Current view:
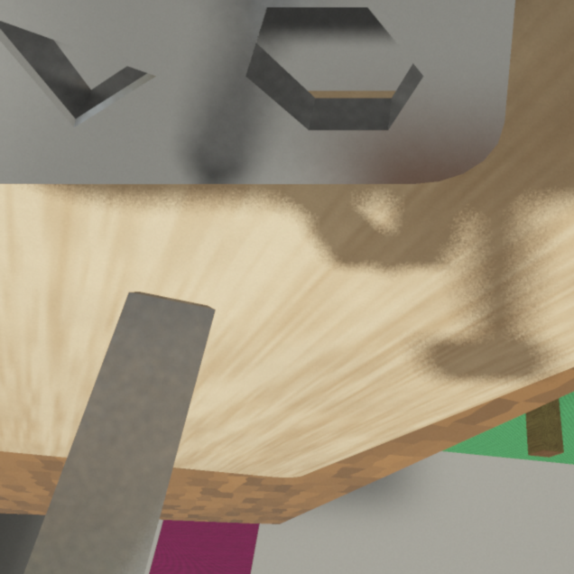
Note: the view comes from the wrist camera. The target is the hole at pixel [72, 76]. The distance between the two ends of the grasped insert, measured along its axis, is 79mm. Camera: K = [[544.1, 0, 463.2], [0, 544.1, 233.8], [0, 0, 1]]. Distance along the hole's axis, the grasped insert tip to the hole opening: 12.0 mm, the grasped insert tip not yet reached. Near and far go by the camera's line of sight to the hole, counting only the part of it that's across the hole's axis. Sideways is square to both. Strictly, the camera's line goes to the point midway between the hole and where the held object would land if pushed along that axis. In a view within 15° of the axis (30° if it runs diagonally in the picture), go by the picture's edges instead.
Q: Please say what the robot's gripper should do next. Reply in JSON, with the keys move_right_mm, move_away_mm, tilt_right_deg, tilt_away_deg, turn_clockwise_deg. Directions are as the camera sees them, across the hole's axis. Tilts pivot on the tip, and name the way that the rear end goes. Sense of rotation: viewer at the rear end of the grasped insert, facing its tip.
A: {"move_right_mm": -19.6, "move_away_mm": -26.7, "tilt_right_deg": 0, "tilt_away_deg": 0, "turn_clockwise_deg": 0}
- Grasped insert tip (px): (172, 305)
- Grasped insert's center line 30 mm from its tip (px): (99, 534)
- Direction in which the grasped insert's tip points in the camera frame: [0.00, -0.84, 0.54]
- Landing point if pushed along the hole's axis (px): (194, 237)
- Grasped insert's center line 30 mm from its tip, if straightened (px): (99, 534)
